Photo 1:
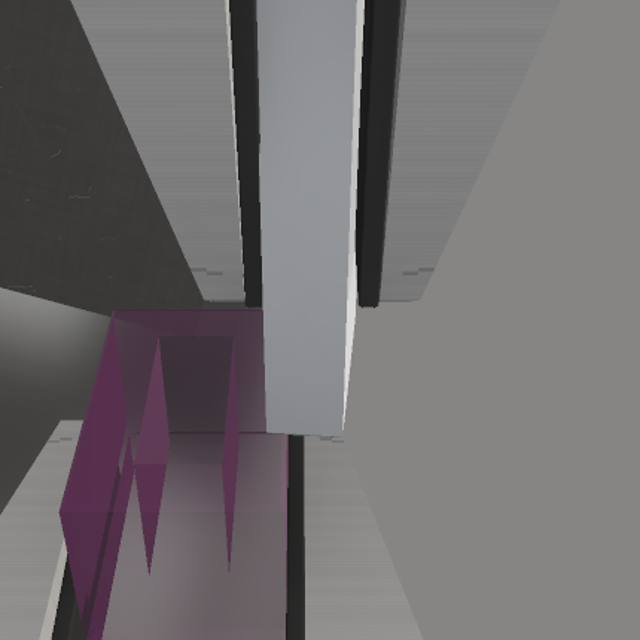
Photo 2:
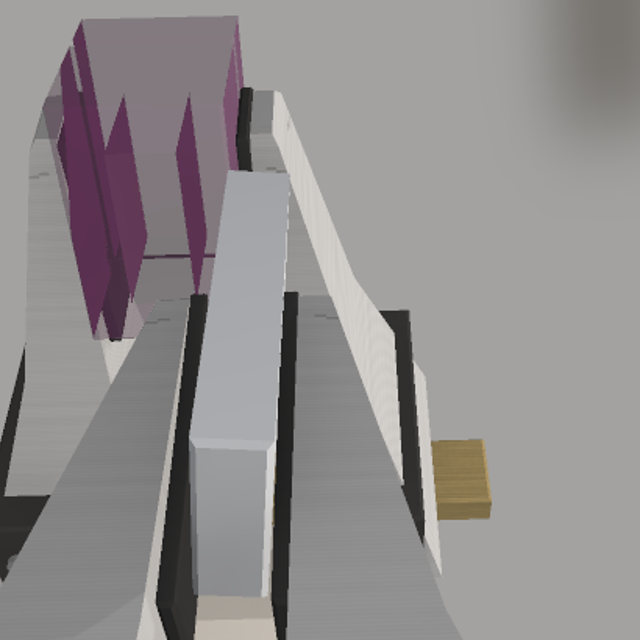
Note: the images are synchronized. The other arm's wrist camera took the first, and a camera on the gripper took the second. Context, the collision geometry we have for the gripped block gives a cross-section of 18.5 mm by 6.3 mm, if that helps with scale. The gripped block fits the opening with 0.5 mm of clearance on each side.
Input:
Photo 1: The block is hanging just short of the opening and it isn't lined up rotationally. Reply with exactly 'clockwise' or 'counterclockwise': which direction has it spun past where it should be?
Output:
clockwise

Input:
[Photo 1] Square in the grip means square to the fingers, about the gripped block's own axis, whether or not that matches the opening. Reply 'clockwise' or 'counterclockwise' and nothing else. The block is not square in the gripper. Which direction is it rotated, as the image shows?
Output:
clockwise

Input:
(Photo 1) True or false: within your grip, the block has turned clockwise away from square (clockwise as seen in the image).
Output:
True

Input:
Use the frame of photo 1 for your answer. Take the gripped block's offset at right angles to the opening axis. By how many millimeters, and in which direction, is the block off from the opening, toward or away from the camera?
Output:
0.9 mm toward the camera

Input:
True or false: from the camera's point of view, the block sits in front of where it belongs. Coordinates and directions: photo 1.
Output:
True

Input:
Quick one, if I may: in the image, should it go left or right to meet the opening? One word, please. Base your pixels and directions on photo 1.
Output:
left
